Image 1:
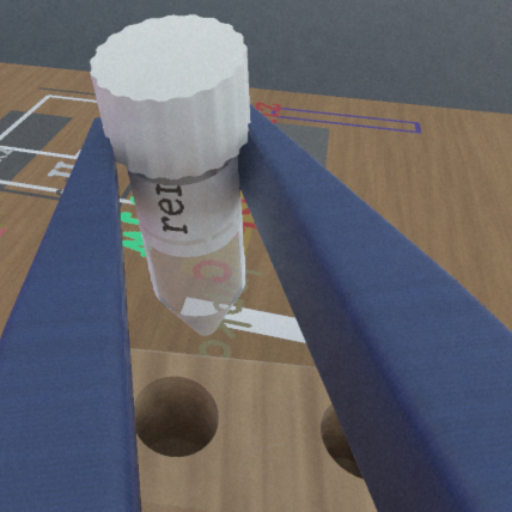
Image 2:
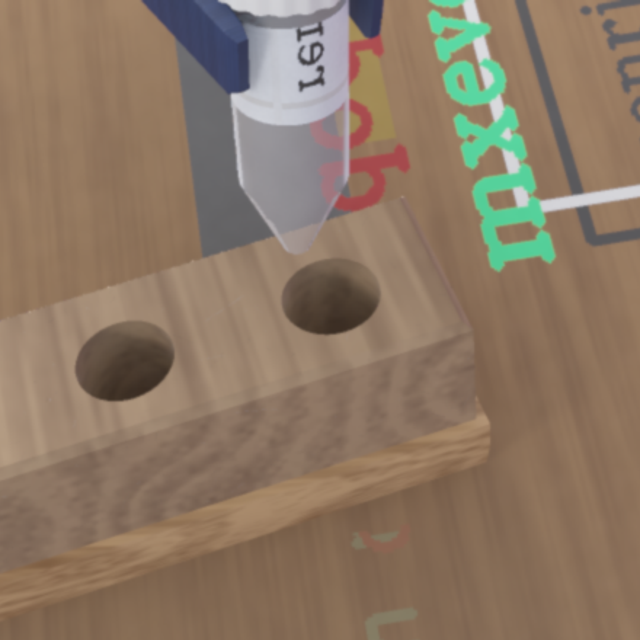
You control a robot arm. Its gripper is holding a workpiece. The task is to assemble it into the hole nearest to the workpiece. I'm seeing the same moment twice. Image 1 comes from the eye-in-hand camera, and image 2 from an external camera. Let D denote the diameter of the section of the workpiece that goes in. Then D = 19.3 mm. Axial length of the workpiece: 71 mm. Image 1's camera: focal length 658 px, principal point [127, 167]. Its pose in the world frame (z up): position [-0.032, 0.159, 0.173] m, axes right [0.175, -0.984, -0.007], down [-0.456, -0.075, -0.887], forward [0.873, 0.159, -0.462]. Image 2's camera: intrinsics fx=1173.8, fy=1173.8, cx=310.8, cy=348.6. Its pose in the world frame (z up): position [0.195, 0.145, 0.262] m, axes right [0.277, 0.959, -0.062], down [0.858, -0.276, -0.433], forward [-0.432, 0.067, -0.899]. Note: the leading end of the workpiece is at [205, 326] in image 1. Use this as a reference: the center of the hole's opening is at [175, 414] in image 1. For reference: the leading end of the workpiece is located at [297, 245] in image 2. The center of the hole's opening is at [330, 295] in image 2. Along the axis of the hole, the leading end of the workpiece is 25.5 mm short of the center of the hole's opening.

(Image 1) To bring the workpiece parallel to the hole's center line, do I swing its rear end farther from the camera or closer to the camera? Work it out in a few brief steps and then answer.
Tip at [205, 326]
50 mm back along its center line: [181, 158]
If it were straight, that would be at [215, 152]
The difference has a component of 5.5 px closer to the camera
At about 3.63 px/mm, that's 5.5 / 3.63 = 1.5 mm
Its rear end leans asin(1.5 / 50) = 2° that way, so its tip points farther from the camera
Answer: Farther

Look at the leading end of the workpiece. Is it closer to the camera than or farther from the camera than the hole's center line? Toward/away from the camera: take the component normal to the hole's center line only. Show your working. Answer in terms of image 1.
Image 1: tip at [205, 326], hole at [175, 414]
Image 2: tip at [297, 245], hole at [330, 295]
Let g be the gap along the axis, d the offset away from image 1's camera, and s the offset to the right in image 1
s ≈ 6.2 mm
In image 1 it looks 18.7 mm out along the axis: 0.49 g + 0.87 d - 0.03 s = 18.7
In image 2 it looks 10.3 mm out along the axis: 0.66 g - 0.74 d - 0.15 s = 10.3
Solving: g = 25.3 mm, d = 7.4 mm
Answer: Farther

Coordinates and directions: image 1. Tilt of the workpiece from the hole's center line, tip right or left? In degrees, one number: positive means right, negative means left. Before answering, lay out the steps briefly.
Tip at [205, 326]
50 mm back along its center line: [181, 158]
If it were straight, that would be at [215, 152]
The difference has a component of 34.0 px left
At about 5.78 px/mm, that's 34.0 / 5.78 = 5.9 mm
Its rear end leans asin(5.9 / 50) = 7° that way, so its tip points right
Answer: +7
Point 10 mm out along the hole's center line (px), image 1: [175, 392]
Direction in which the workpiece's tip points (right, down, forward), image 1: [0.16, 0.74, 0.65]
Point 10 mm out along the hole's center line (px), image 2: [325, 263]
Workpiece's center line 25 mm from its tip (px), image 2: [291, 137]
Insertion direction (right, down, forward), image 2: [0.13, 0.61, 0.78]
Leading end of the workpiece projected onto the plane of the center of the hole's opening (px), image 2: [314, 330]
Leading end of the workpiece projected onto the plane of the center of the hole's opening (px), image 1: [201, 388]
